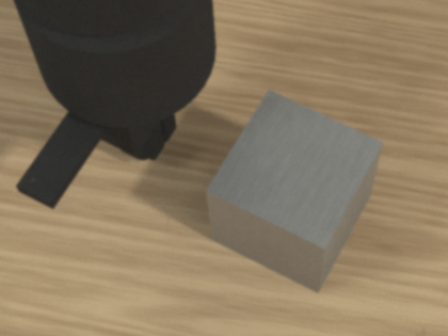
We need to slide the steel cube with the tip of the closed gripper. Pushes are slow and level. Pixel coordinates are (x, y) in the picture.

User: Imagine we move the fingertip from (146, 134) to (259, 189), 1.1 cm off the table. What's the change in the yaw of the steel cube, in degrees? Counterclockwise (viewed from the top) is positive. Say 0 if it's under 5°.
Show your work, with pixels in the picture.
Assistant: In the picture, it goes mostly right.
The center of mass is at (293, 193). Projected to the push's height, it's at (292, 207).
The push's line passes through the center of mass.
Pushing right, through the center of mass, slides it with almost no turn.
Answer: 0
